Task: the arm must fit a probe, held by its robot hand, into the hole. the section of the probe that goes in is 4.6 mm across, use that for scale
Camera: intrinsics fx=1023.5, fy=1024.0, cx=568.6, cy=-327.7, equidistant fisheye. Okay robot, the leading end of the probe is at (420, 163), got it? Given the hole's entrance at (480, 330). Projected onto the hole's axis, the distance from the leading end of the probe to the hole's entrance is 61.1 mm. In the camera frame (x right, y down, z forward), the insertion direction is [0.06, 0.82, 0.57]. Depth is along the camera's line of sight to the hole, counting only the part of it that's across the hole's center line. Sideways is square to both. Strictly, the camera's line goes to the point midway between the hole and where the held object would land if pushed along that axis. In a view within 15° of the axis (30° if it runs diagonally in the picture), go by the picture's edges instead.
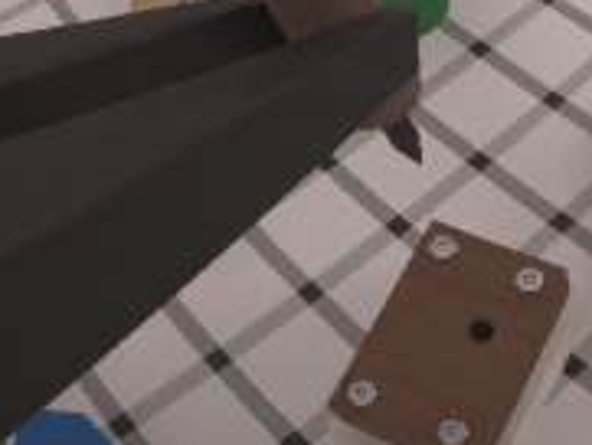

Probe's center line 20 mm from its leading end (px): (372, 85)
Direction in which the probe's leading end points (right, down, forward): [0.23, 0.84, 0.49]
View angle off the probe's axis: 38.5°
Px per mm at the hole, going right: 5.1
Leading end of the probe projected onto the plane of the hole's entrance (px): (474, 301)
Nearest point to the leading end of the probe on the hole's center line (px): (426, 199)
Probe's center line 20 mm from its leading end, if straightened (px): (395, 94)
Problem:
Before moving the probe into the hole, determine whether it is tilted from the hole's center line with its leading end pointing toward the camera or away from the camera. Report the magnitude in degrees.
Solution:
8.1° toward
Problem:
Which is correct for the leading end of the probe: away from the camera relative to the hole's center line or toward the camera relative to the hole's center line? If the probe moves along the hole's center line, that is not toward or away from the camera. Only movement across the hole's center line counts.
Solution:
Away
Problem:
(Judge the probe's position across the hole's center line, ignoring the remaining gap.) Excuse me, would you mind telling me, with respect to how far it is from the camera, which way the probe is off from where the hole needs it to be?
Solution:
Too far from the camera
